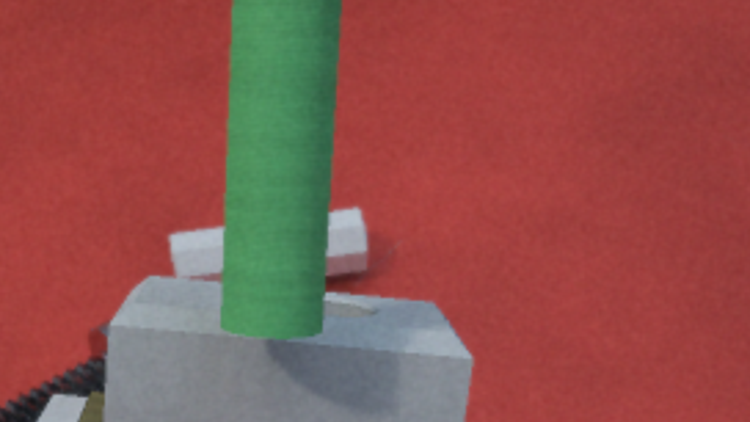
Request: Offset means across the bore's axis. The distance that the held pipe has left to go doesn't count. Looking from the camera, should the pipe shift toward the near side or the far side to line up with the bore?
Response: Far side
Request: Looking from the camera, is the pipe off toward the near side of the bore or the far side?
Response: Near side
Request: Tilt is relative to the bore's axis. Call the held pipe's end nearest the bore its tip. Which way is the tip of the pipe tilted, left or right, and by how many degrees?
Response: Right, 3 degrees
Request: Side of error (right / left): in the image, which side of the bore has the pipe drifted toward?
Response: Left
